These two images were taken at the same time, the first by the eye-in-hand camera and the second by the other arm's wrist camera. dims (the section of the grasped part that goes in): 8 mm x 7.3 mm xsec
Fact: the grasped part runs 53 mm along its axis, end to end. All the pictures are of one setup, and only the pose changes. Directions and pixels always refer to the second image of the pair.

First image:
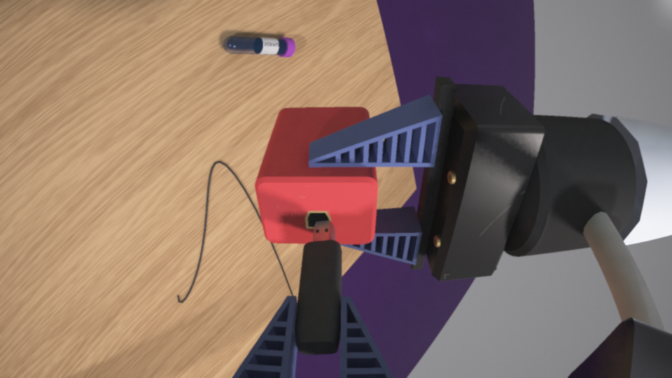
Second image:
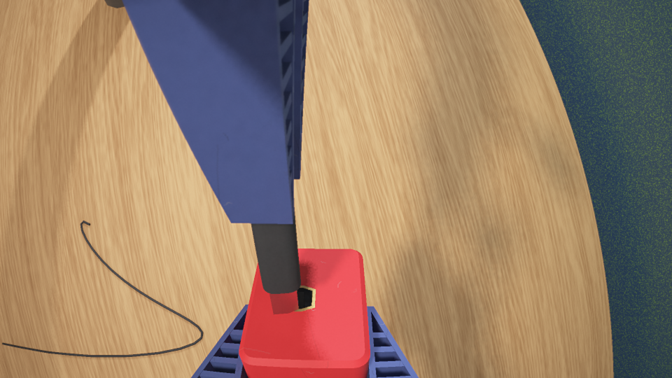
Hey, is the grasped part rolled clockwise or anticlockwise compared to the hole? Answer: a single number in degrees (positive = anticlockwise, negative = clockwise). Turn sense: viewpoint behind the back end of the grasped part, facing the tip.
8

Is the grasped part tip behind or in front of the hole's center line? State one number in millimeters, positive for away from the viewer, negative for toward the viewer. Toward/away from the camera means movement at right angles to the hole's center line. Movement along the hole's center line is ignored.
-1.5

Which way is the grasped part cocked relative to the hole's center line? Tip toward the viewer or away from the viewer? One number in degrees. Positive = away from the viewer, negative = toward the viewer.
0
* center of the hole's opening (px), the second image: (299, 298)
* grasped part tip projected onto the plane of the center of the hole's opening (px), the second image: (285, 303)

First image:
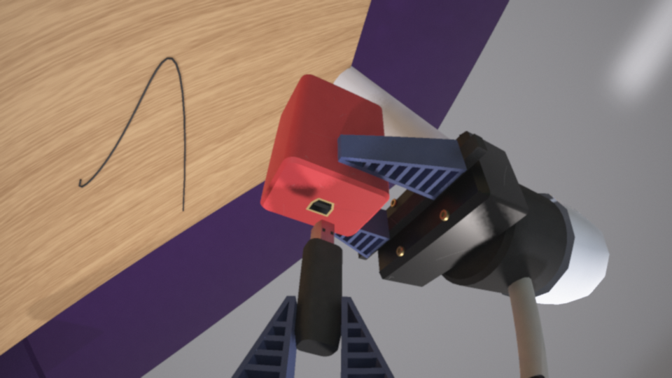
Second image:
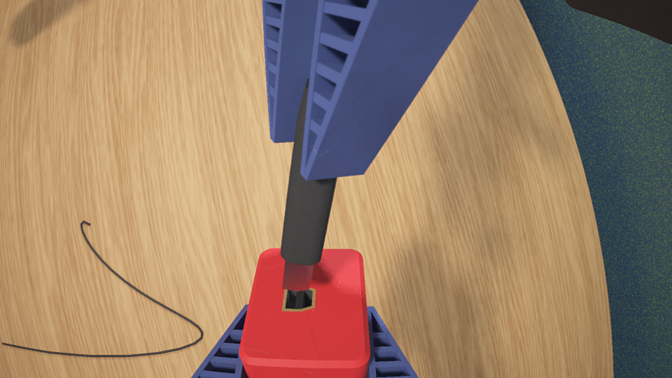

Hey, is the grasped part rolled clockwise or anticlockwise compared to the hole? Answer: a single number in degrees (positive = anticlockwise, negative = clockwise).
0

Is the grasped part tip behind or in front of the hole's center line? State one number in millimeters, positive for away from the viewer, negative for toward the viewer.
-1.9

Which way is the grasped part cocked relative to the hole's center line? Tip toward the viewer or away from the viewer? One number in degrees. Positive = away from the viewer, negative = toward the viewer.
-2
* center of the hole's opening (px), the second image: (299, 298)
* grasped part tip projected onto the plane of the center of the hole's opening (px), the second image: (298, 303)

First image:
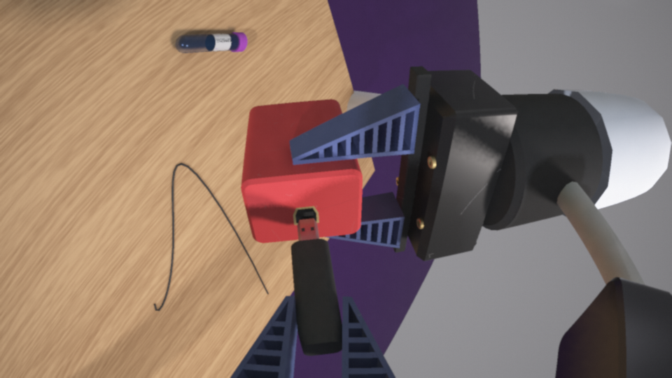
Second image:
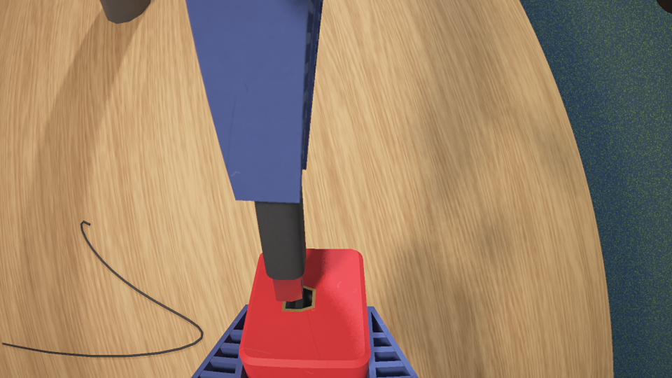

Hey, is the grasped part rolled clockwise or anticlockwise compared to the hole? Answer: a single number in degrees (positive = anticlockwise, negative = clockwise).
0

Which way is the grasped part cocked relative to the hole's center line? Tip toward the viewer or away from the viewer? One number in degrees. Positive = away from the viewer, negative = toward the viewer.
0
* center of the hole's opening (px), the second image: (299, 298)
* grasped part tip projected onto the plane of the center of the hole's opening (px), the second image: (291, 298)

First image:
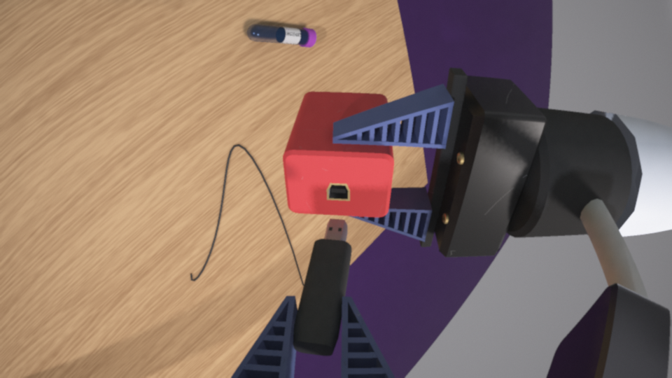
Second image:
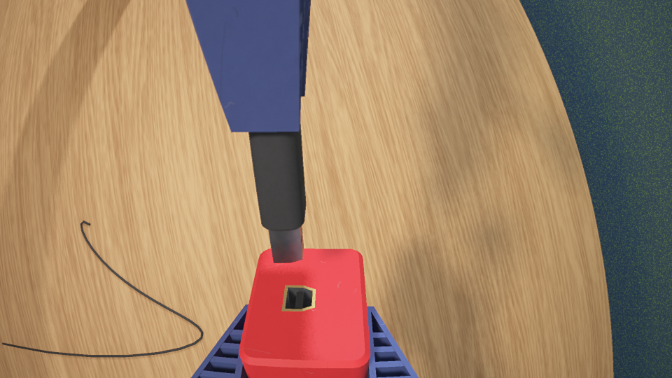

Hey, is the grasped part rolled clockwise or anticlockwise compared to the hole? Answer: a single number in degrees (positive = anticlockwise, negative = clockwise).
1

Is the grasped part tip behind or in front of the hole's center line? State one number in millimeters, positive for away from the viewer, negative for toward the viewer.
-0.8

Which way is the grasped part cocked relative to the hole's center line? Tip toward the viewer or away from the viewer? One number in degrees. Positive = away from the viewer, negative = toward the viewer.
-4
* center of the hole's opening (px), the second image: (299, 298)
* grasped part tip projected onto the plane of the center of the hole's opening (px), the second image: (294, 300)

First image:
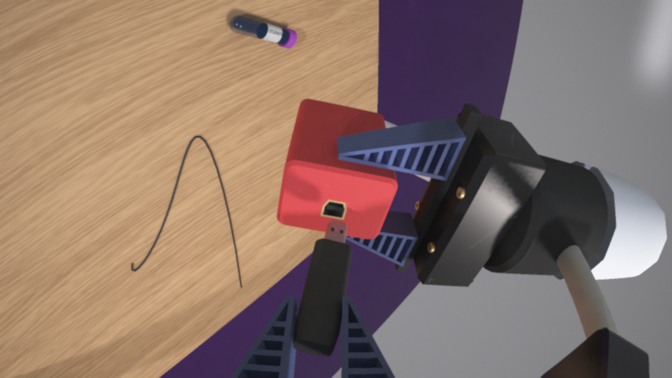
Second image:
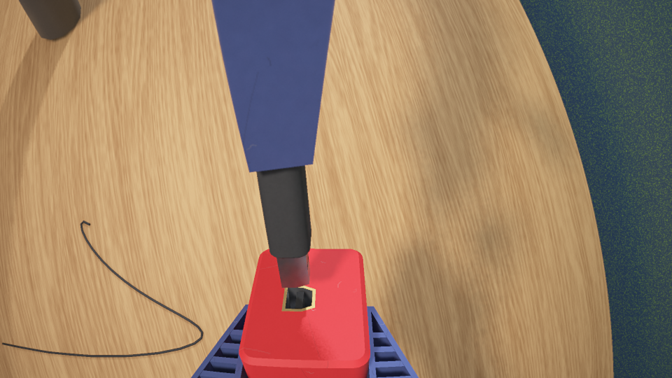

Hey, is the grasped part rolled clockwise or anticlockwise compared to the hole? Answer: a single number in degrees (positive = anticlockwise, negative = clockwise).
1

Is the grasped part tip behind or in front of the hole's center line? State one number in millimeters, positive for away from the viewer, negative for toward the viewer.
-1.4

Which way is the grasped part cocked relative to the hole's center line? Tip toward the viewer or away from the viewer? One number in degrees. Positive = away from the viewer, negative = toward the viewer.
-7
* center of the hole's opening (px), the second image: (299, 298)
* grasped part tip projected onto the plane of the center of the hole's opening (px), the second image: (299, 301)
